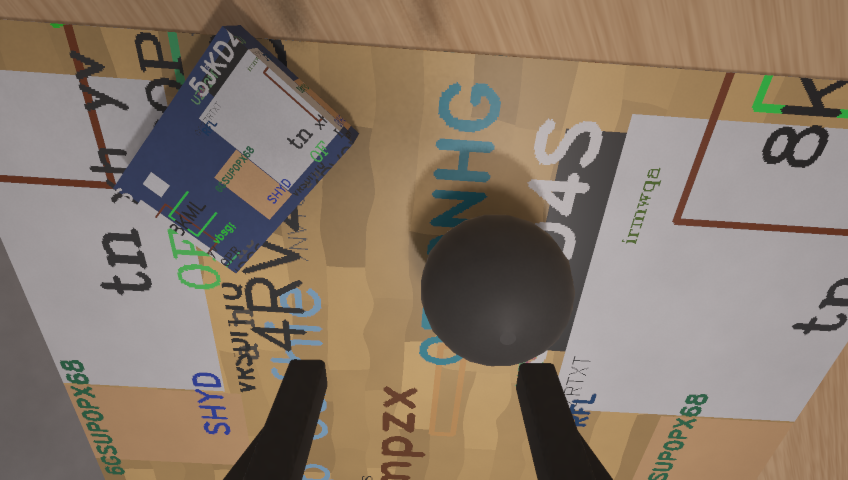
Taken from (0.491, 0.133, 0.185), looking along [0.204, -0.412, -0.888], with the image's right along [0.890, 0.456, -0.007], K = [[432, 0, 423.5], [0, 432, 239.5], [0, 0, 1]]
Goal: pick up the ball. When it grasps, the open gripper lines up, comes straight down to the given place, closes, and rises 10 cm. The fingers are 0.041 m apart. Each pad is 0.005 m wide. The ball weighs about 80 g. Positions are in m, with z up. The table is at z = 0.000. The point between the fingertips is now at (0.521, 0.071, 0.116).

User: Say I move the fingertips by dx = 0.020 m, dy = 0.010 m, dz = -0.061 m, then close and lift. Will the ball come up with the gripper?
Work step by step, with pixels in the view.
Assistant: Open fingertips: (430, 242) and (550, 244)
Their height above the table: 0.055 m
Way in: clear.
Between the pads: nothing. They close 0.010 m to the side of it.
Answer: No

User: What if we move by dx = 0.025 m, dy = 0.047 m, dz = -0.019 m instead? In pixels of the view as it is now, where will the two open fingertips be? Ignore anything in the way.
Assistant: (527, 207) and (712, 210)

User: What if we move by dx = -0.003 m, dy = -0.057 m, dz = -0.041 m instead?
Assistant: (284, 392) and (400, 394)

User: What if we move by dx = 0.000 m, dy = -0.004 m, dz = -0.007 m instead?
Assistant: (326, 362) and (502, 364)

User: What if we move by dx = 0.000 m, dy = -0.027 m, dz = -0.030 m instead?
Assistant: (314, 359) and (450, 361)

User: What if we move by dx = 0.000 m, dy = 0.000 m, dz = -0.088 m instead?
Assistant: (372, 210) and (476, 212)

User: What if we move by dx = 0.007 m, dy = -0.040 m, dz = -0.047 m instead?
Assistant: (331, 356) and (447, 358)
